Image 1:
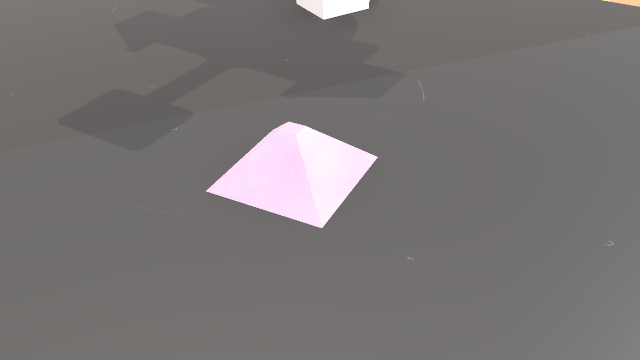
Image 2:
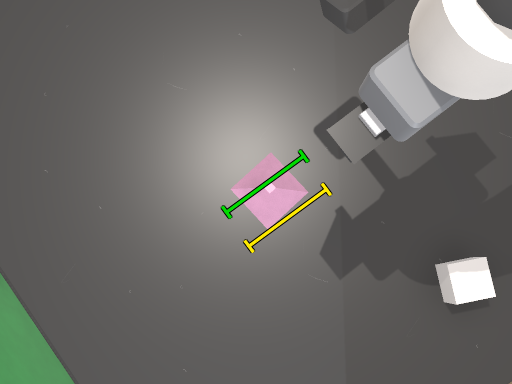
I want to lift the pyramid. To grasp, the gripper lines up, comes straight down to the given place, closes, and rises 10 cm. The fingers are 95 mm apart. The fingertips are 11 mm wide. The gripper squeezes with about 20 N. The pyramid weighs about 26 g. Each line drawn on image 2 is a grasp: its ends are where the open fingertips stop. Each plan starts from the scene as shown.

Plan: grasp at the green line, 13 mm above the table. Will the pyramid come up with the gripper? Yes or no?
No

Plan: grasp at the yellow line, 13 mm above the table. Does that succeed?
No
